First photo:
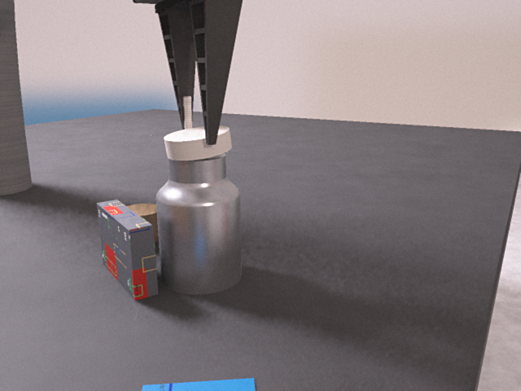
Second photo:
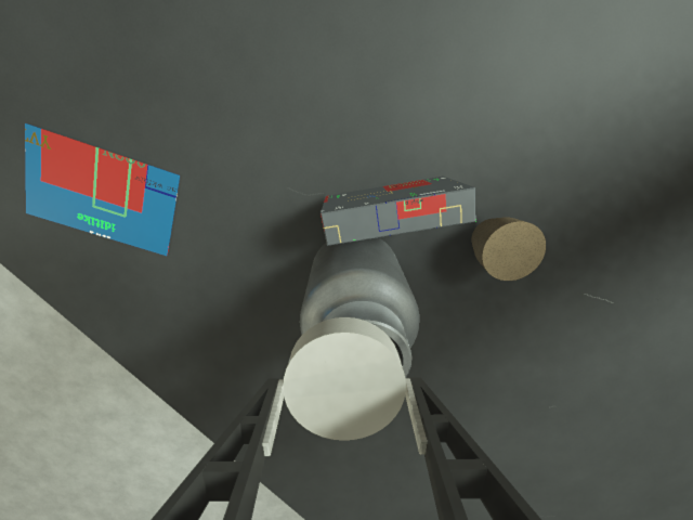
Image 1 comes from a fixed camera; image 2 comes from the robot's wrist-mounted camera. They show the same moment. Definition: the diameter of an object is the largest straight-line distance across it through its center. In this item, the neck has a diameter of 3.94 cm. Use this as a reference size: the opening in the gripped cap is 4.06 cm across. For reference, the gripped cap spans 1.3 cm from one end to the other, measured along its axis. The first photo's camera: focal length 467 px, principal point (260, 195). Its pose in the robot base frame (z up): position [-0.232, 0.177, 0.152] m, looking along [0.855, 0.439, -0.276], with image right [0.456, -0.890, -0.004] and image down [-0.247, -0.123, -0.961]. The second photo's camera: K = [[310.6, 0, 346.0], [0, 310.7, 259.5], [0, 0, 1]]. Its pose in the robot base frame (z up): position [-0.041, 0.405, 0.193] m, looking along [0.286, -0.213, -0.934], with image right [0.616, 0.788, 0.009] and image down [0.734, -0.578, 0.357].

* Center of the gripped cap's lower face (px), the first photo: (199, 151)
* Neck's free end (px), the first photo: (196, 154)
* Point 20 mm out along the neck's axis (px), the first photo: (195, 124)
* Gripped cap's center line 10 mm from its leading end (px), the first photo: (197, 137)
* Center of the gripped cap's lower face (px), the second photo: (344, 368)
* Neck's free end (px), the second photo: (363, 363)
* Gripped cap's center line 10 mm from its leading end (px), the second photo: (344, 384)
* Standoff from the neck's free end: 3 mm
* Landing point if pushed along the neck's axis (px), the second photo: (344, 363)
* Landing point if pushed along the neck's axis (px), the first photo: (200, 156)

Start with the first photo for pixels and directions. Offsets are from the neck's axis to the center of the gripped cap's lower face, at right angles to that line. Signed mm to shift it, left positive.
2 mm

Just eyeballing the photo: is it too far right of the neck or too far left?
It's too far right.

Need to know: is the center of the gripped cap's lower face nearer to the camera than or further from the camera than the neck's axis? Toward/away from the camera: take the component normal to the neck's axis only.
Nearer

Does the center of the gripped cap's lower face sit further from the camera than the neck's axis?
No

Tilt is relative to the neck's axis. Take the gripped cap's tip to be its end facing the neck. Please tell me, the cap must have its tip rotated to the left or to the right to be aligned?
To the left.

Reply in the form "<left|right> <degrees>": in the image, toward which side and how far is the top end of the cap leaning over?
left 7
